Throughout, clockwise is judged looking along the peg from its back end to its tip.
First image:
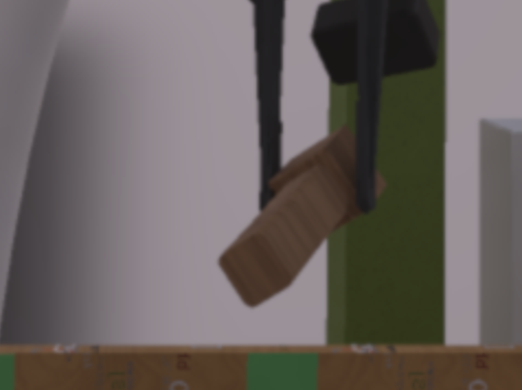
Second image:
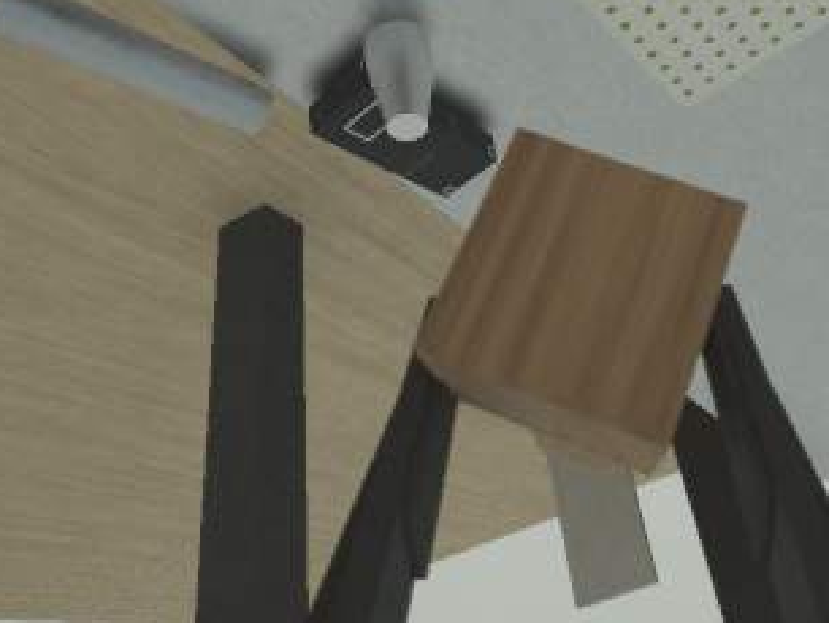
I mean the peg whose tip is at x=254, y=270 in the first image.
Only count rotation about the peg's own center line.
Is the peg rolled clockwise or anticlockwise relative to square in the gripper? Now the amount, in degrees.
23° clockwise

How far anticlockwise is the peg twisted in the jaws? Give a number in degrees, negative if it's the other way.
-23
